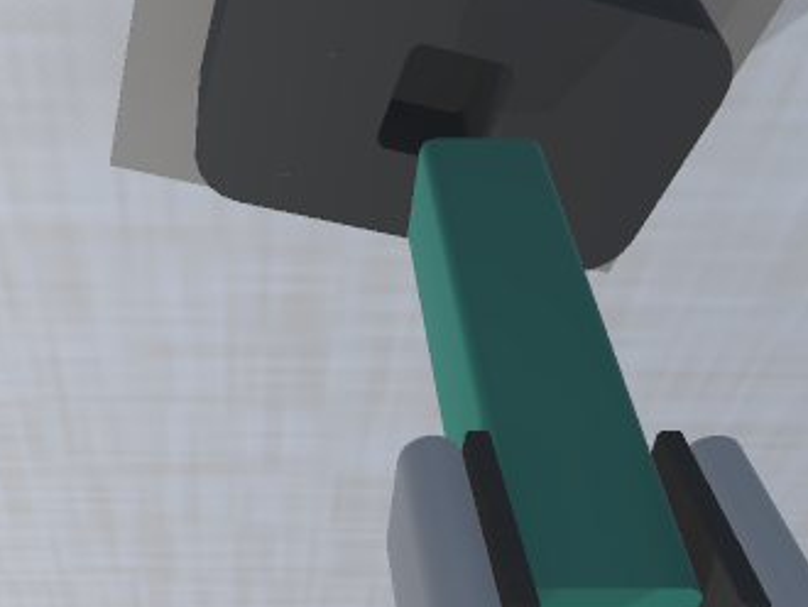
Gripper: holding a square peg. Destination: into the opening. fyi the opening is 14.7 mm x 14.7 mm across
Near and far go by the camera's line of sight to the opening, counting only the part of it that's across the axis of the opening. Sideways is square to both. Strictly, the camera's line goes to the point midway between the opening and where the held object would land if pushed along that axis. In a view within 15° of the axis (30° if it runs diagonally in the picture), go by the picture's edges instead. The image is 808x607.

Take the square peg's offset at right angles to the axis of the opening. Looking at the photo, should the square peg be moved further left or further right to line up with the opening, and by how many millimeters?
Further left, 1 mm

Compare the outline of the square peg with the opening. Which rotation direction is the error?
Counterclockwise

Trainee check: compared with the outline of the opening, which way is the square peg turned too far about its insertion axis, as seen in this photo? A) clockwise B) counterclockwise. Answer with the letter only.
B

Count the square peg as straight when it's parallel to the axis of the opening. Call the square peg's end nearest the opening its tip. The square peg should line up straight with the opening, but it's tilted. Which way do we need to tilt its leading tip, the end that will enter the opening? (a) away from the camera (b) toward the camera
b

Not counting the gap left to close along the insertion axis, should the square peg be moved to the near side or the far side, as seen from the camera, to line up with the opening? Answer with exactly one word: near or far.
near

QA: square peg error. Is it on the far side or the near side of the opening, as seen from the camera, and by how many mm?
Far side, 3 mm

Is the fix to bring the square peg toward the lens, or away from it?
Toward the lens, 3 mm.
